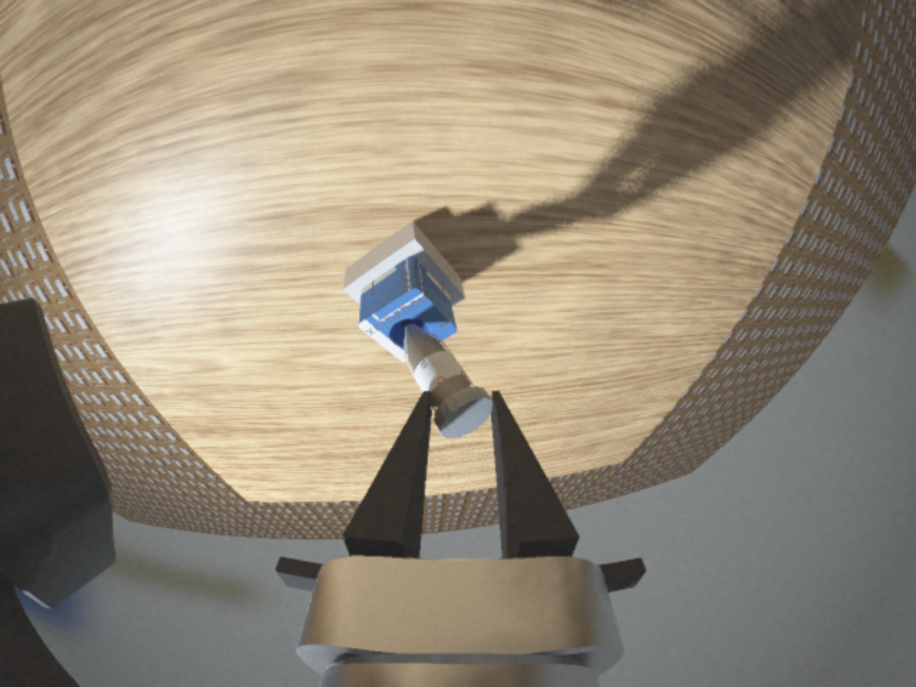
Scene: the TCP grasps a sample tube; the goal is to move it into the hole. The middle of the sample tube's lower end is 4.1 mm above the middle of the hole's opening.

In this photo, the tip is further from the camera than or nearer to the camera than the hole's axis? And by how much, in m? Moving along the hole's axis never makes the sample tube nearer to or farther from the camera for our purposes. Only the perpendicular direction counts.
0.009 m nearer
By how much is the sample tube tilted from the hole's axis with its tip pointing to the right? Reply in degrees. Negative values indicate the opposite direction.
-19
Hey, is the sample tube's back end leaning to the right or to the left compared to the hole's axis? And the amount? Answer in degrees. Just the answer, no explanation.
19° right
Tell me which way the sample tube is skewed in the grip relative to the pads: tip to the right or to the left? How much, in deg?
29° left
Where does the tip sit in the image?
x=409, y=327
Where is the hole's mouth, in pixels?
x=410, y=334
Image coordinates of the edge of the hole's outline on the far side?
x=411, y=347
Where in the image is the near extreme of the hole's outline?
x=408, y=319
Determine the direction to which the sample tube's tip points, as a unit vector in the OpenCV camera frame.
[-0.47, -0.64, 0.61]
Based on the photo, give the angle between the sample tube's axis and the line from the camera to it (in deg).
46
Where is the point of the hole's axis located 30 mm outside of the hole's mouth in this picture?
x=413, y=371
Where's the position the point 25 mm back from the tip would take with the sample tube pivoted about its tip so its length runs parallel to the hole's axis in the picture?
x=412, y=359
